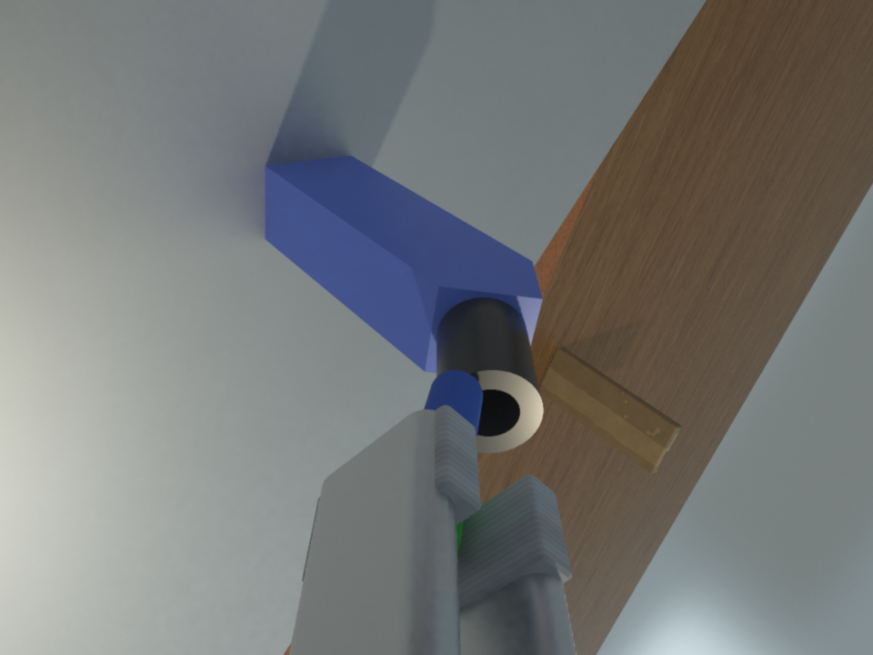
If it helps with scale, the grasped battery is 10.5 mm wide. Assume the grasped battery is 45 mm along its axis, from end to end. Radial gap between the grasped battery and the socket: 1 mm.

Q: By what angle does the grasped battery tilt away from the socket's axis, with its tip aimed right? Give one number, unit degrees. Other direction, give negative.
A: 7

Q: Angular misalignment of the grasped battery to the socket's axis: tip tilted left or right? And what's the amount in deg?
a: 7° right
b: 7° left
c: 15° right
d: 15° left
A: a

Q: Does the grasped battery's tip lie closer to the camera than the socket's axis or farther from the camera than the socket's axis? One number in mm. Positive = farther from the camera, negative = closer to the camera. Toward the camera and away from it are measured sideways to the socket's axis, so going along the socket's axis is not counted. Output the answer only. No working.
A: -6.7

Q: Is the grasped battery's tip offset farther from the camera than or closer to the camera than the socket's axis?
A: closer

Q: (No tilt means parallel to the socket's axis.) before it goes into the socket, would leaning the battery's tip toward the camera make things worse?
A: no

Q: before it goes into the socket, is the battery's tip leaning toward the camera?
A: no

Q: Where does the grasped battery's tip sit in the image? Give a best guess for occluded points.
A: (456, 393)

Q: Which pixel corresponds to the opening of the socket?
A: (489, 413)

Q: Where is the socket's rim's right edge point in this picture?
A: (520, 411)

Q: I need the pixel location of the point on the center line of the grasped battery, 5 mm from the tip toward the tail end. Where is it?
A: (453, 405)

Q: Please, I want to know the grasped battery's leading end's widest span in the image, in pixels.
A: 51

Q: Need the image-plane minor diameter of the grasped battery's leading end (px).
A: 44

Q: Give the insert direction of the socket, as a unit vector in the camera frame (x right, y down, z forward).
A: [0.00, -0.53, 0.85]

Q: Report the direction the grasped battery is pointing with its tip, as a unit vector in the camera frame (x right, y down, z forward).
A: [0.14, -0.38, 0.91]

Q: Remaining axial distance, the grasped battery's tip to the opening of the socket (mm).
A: 1.2 mm

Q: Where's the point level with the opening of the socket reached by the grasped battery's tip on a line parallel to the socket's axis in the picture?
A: (456, 389)
